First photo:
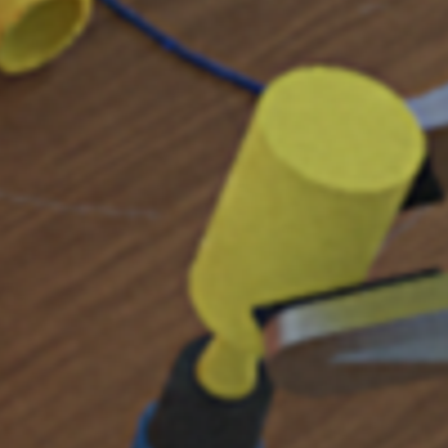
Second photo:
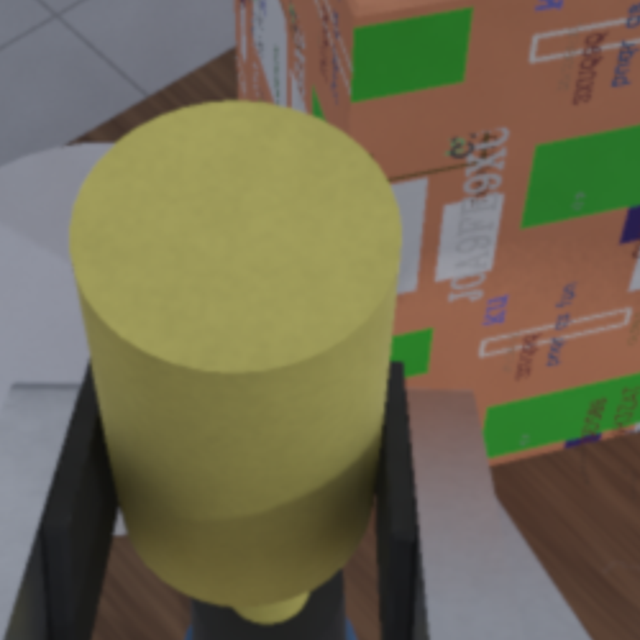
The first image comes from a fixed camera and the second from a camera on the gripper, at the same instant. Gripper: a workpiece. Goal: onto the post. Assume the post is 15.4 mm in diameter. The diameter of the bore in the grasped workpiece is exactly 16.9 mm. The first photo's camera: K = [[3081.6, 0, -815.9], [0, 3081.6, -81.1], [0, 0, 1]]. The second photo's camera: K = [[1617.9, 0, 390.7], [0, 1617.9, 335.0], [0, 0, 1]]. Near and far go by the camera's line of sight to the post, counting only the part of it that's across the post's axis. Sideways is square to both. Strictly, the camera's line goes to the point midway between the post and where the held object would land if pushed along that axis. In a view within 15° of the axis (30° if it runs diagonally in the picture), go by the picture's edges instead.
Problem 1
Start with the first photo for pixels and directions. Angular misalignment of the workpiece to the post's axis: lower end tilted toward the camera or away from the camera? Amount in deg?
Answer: Toward, 1.3 deg
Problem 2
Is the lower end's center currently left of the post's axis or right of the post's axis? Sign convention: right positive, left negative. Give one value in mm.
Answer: 1.4
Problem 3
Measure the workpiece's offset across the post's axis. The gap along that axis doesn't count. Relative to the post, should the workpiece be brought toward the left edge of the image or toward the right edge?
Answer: It should be brought toward the left edge.
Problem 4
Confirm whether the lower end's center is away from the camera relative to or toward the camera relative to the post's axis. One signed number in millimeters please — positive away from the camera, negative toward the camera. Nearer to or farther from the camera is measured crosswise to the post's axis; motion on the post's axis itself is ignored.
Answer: -0.8
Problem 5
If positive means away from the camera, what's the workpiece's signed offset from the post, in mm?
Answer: -0.8 mm
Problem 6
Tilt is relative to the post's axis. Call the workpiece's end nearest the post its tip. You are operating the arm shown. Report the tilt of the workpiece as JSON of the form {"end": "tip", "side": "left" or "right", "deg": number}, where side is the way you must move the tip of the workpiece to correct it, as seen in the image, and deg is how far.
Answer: {"end": "tip", "side": "right", "deg": 2.0}
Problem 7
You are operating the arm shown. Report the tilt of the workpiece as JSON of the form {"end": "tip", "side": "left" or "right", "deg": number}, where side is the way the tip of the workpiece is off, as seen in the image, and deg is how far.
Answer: {"end": "tip", "side": "left", "deg": 2.0}
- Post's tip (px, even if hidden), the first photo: (242, 328)
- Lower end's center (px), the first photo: (265, 298)
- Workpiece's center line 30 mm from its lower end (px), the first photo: (328, 157)
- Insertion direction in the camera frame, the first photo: [0.03, 0.69, 0.72]
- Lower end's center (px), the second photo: (247, 489)
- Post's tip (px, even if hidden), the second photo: (265, 528)
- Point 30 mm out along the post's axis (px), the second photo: (258, 329)
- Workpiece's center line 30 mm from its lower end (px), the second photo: (238, 281)
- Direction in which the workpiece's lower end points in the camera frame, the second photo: [-0.06, 0.52, 0.85]
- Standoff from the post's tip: 8.7 mm
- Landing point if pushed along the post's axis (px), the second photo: (250, 539)
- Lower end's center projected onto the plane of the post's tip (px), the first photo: (251, 336)
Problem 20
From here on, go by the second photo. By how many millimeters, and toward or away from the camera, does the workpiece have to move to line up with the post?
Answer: 0.9 mm away from the camera.
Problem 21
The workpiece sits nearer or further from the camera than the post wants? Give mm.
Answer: Nearer, 0.9 mm.
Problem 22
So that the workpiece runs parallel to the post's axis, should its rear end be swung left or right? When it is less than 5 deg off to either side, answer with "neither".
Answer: neither
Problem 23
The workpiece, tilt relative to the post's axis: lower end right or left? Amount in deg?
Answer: Left, 0.3 deg
